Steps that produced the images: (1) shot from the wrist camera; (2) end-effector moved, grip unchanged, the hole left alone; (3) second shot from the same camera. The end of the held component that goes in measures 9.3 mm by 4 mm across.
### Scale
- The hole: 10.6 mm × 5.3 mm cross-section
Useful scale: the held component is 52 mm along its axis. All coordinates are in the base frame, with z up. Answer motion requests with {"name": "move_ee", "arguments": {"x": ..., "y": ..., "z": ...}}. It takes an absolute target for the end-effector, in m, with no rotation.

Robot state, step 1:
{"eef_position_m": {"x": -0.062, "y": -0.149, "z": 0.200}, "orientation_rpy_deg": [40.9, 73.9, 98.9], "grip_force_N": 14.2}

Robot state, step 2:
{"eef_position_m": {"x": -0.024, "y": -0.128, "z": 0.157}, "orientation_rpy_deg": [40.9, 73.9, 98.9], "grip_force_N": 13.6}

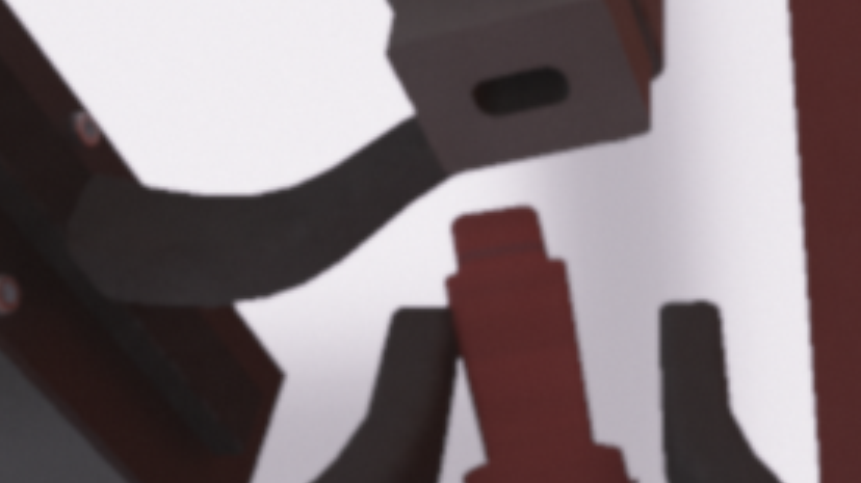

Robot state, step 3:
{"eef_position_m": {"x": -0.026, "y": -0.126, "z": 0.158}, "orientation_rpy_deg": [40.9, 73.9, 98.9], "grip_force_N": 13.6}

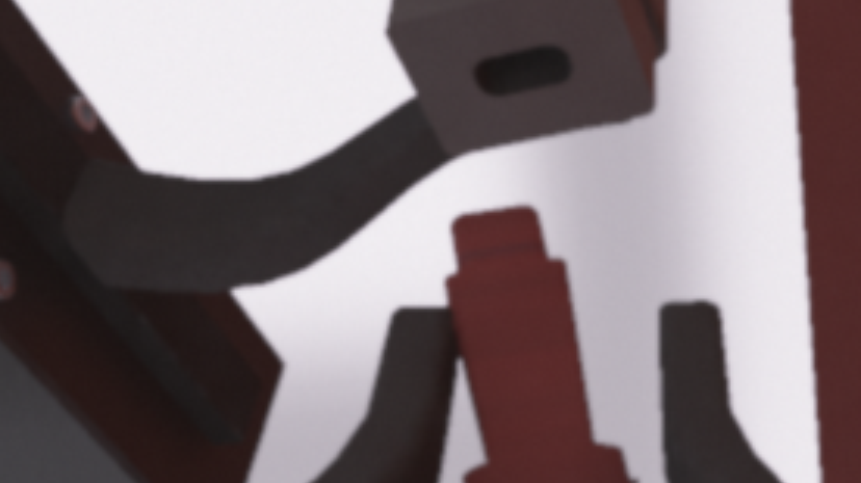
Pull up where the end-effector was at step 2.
{"x": -0.024, "y": -0.128, "z": 0.157}
